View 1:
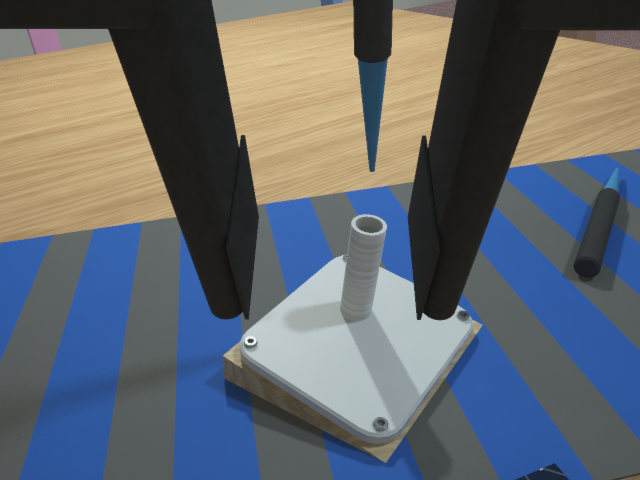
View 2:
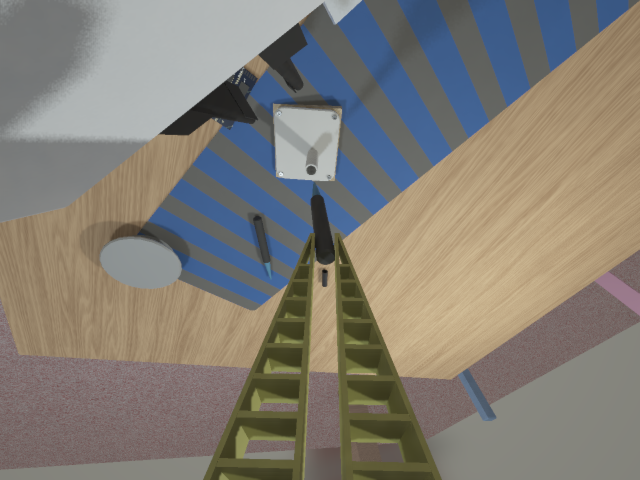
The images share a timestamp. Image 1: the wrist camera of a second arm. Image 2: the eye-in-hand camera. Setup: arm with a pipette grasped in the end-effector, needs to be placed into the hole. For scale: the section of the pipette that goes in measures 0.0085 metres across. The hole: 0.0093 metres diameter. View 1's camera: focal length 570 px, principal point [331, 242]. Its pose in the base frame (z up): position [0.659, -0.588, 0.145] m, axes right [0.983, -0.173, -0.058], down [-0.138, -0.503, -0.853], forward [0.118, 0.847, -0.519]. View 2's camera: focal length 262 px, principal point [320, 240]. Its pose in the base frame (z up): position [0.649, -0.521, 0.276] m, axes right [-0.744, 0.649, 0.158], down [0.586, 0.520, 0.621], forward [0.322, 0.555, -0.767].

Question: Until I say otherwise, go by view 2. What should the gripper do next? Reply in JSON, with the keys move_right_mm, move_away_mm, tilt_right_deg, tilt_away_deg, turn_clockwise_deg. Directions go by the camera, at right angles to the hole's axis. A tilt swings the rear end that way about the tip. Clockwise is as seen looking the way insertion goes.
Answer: {"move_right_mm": -3.8, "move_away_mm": -3.2, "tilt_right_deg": -5, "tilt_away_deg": 6, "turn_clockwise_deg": 0}
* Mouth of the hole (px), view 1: [369, 224]
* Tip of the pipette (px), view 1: [372, 170]
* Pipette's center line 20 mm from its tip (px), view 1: [372, 113]
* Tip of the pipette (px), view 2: [314, 182]
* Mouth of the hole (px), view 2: [311, 170]
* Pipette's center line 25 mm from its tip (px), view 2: [316, 194]
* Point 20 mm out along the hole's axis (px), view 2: [310, 180]
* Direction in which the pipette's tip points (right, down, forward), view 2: [-0.08, -0.55, 0.83]
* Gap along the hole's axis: 17.7 mm
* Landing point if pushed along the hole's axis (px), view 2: [315, 174]
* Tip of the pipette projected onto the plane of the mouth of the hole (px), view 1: [365, 216]

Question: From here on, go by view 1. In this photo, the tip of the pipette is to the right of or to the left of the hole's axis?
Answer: Left

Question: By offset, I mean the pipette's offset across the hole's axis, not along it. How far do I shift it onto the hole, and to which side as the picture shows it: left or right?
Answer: 1.7 mm to the right

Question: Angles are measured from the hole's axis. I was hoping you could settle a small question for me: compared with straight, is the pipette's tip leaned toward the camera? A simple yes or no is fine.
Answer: No

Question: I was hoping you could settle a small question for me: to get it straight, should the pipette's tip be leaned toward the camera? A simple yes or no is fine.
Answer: Yes
